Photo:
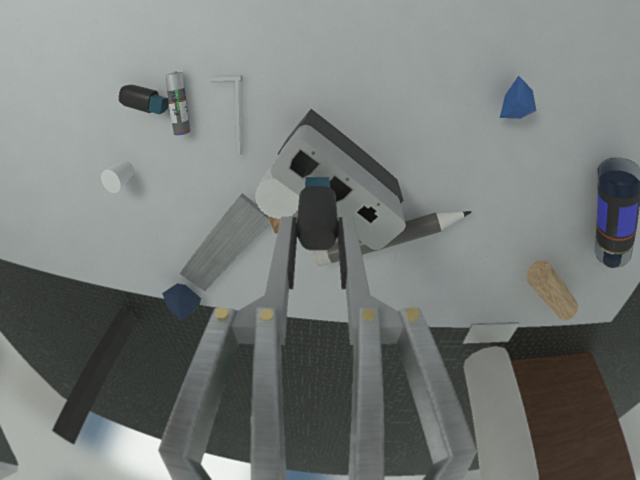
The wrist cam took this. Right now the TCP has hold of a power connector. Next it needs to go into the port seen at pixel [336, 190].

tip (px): (317, 186)
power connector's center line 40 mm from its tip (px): (317, 233)
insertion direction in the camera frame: [0.10, -0.58, 0.81]
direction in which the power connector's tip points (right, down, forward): [0.00, -0.65, 0.76]
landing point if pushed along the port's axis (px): (318, 181)
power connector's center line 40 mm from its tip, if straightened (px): (308, 226)
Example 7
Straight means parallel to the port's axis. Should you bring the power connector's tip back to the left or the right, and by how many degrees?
The right, 6.3°
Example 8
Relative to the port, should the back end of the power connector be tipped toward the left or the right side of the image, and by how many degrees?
Toward the left side, 6.3 degrees
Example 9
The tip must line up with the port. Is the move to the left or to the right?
right
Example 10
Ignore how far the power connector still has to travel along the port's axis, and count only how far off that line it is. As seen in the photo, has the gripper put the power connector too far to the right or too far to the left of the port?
It has put it too far to the left.
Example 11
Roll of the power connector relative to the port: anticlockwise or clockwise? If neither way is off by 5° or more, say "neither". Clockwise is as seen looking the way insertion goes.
anticlockwise
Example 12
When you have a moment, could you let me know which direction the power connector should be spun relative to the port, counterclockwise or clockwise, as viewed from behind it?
Clockwise
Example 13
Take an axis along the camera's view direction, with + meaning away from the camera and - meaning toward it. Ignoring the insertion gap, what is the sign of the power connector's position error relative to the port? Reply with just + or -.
-
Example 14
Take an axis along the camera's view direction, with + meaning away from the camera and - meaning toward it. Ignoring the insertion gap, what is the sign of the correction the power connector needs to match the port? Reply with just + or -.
+
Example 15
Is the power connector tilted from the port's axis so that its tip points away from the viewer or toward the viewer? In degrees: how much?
toward, 4.2°
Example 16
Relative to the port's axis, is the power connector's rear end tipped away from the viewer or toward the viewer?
away
